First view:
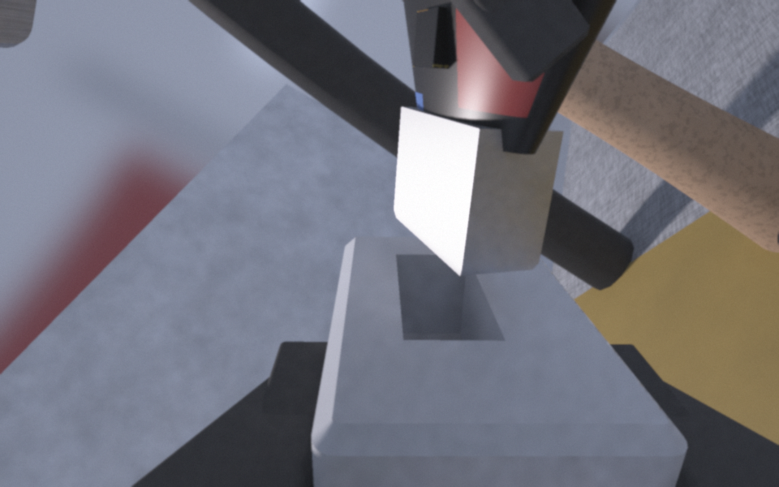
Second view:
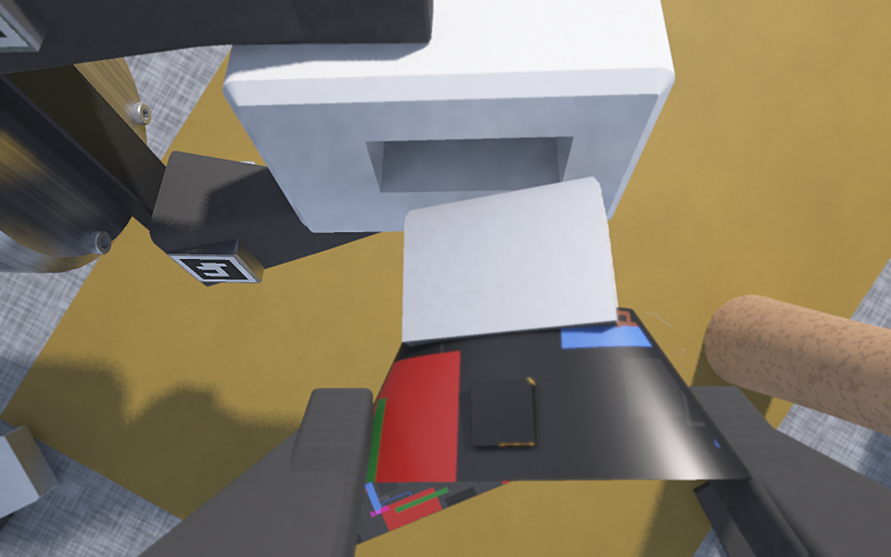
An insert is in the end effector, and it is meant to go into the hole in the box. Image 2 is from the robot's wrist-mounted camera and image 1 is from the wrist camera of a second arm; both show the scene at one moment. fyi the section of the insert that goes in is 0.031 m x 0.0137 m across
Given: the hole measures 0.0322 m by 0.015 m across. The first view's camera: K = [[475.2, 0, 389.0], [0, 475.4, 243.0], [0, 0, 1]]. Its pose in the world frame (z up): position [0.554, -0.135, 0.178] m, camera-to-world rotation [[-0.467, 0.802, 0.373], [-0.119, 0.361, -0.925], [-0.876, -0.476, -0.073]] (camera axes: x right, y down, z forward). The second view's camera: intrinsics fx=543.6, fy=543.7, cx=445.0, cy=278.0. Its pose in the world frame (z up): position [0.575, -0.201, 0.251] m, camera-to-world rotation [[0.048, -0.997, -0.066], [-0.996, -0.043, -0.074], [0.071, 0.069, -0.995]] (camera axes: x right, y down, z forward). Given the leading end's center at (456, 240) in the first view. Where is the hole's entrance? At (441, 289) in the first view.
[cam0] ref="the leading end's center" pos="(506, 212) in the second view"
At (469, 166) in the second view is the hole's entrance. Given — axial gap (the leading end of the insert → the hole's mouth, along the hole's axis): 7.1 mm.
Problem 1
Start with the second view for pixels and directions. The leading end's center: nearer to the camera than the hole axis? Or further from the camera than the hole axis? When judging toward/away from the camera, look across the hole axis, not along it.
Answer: further
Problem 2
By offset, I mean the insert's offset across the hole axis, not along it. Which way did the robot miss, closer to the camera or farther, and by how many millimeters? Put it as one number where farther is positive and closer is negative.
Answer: +3.3 mm
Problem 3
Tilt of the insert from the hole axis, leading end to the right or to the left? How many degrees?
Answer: 1° left
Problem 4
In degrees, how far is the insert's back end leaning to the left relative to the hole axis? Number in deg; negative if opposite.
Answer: -1
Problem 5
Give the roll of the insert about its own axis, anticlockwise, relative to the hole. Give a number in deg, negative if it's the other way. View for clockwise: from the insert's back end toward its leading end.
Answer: 17
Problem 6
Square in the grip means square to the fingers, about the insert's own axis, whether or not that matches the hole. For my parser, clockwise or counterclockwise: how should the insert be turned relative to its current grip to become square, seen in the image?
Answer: clockwise
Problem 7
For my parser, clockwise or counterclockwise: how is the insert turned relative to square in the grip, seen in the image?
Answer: counterclockwise
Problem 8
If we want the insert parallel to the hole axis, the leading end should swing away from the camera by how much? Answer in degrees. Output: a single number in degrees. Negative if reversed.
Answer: 2
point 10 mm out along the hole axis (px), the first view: (444, 237)
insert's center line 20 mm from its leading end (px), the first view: (469, 130)
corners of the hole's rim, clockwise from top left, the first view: (395, 254), (467, 255), (505, 340), (403, 340)
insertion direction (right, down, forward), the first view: [-0.02, 0.93, 0.37]
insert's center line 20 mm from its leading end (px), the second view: (513, 328)
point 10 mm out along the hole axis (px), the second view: (469, 219)
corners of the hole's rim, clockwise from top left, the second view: (364, 141), (574, 136), (560, 189), (380, 192)
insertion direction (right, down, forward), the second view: [0.01, -0.92, 0.39]
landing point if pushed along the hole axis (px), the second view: (505, 176)
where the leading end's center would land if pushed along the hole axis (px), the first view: (453, 275)
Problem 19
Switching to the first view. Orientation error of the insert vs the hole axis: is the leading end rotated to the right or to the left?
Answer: left
